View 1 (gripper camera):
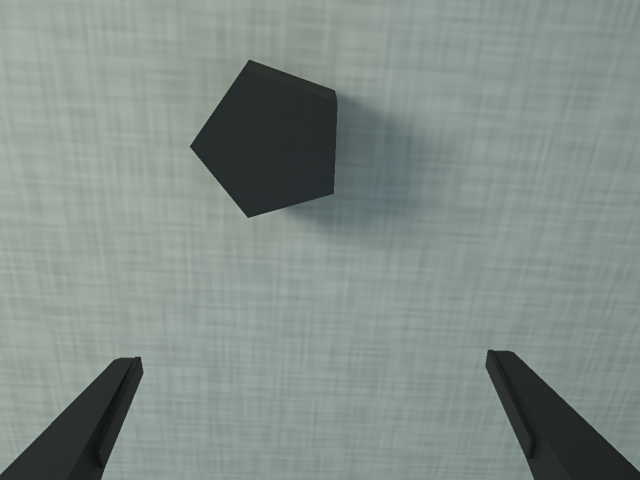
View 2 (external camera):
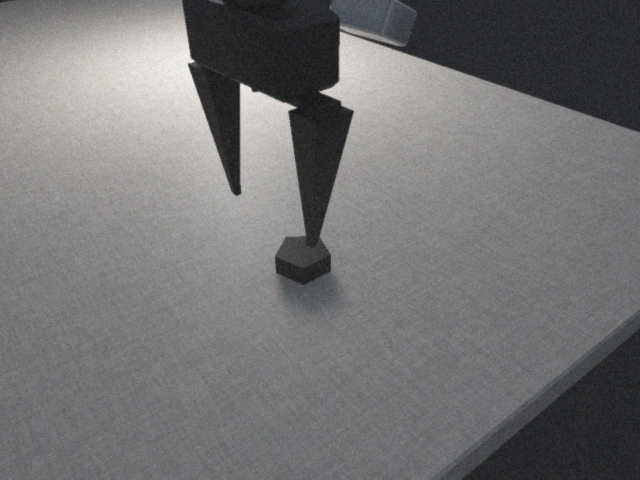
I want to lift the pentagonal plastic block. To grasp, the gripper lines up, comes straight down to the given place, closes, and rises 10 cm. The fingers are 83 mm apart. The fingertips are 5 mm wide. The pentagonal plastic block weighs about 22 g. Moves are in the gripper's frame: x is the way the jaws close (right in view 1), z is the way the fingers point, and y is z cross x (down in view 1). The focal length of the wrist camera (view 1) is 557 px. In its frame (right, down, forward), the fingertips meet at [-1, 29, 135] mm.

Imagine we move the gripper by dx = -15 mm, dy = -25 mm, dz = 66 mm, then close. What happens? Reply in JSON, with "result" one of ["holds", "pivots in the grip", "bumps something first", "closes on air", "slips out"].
{"result": "holds"}

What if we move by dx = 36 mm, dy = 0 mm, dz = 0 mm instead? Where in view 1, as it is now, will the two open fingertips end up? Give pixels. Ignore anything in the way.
[292, 361] and [633, 354]

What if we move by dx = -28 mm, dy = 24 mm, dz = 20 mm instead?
[77, 386] and [361, 381]

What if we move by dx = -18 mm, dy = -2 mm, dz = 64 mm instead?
[137, 240] and [380, 236]
